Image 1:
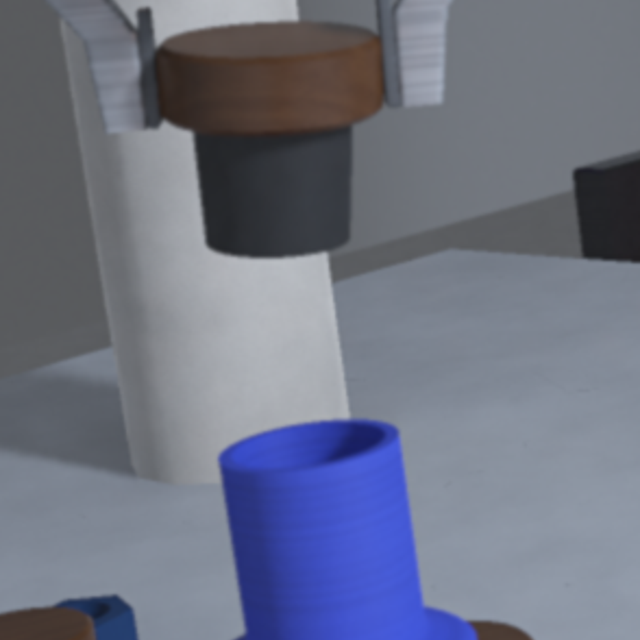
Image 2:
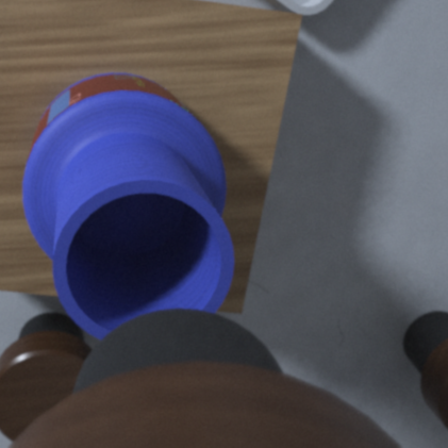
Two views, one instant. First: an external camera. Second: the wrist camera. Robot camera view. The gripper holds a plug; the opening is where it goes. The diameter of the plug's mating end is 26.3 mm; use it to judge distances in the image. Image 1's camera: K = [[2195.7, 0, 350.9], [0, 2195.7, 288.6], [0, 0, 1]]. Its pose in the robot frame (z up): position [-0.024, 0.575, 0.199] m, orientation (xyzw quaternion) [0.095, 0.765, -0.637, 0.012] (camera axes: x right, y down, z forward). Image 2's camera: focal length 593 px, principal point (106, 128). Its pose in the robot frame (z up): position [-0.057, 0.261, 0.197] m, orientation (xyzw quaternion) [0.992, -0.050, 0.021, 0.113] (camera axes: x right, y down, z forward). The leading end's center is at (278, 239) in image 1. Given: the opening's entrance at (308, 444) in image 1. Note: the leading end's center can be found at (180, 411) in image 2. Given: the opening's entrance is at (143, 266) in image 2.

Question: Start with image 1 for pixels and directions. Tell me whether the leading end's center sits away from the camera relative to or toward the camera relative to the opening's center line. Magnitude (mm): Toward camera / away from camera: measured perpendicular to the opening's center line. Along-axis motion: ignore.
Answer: away, 0.1 mm
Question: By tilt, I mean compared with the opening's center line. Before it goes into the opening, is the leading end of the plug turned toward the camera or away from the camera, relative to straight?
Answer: away
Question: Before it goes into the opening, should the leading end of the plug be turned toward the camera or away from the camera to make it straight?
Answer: toward
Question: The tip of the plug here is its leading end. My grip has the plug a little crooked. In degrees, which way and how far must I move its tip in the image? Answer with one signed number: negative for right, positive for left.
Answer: -6°
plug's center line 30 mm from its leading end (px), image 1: (269, 61)
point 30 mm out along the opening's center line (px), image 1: (283, 272)
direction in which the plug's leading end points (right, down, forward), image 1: [0.04, 0.96, 0.28]
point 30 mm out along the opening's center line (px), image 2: (172, 378)
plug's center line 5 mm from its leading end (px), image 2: (184, 440)
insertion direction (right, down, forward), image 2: [-0.05, -0.22, 0.97]
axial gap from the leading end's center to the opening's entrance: 35.6 mm
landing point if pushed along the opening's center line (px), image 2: (144, 267)
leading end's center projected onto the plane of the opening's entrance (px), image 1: (308, 444)
